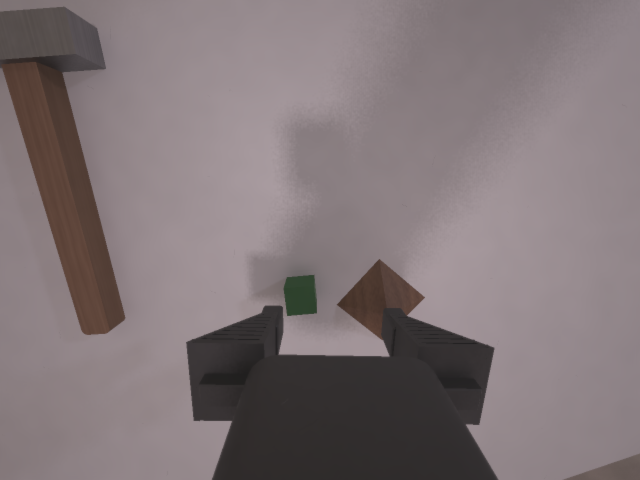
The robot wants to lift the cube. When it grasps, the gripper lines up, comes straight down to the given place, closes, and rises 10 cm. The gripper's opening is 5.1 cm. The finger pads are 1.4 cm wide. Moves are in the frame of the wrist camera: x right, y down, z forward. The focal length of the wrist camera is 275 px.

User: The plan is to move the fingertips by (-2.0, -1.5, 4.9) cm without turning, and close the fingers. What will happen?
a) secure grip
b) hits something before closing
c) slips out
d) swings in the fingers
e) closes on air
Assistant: a

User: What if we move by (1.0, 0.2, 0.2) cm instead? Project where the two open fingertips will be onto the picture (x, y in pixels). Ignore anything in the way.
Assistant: (303, 322) and (400, 324)

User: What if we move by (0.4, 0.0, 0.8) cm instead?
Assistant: (293, 315) and (386, 317)
